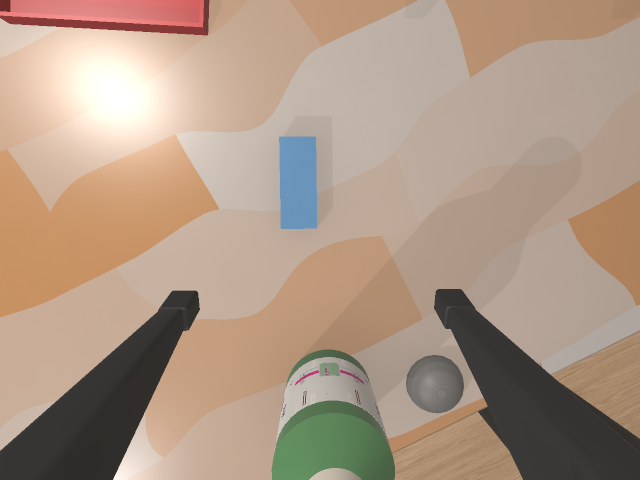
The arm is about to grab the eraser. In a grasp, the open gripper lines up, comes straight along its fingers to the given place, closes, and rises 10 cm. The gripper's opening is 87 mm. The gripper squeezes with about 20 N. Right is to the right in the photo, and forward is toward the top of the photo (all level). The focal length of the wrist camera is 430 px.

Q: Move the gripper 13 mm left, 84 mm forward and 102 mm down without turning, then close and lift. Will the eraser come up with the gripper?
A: No

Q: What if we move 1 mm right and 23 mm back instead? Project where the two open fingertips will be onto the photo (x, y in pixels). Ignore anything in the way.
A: (203, 360) and (436, 359)

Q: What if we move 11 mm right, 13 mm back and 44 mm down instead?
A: (247, 307) and (431, 306)

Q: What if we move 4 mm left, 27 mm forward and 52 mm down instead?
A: (219, 223) and (397, 222)

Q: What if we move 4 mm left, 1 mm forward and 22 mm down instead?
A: (204, 287) and (411, 286)
